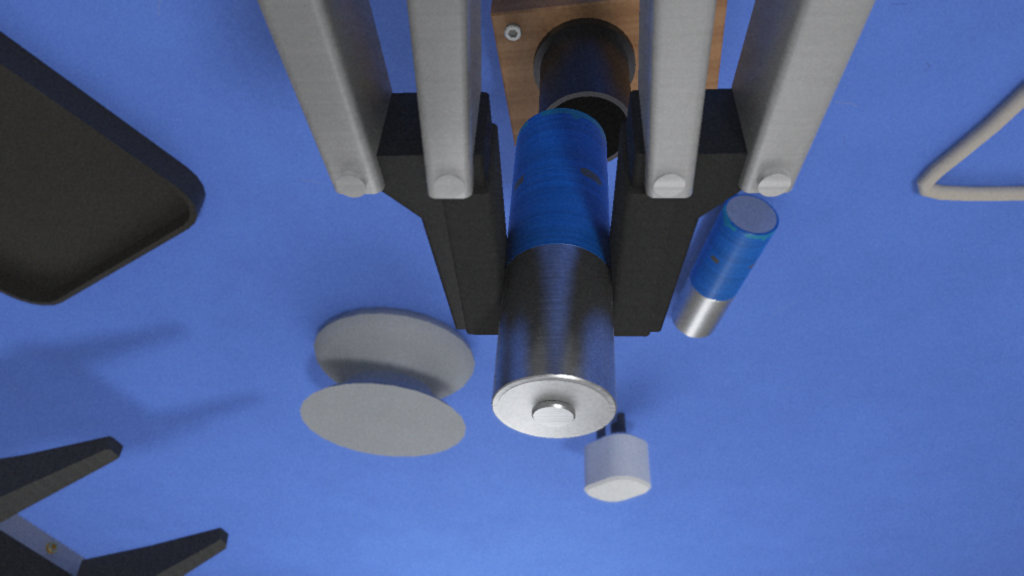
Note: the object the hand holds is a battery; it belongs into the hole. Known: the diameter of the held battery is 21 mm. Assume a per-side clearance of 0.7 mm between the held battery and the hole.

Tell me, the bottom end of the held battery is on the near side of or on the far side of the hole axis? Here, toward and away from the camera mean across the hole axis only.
near side
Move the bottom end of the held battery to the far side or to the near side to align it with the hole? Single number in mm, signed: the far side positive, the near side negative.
11.2
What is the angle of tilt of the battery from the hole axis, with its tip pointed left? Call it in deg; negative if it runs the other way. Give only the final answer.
-1
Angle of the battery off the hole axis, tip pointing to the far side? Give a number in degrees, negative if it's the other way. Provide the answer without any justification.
2
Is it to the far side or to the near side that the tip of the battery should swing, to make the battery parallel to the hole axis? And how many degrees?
2° to the near side
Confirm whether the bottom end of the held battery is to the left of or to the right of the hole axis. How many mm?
6.1 mm left
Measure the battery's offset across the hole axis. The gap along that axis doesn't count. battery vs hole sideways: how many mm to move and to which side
6.1 mm, right
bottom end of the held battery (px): (561, 144)
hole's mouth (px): (585, 131)
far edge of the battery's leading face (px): (562, 178)
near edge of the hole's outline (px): (586, 96)
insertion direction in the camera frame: [0.05, -0.80, 0.60]
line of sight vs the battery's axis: 39°
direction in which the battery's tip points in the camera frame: [0.06, -0.77, 0.63]
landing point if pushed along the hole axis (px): (561, 97)
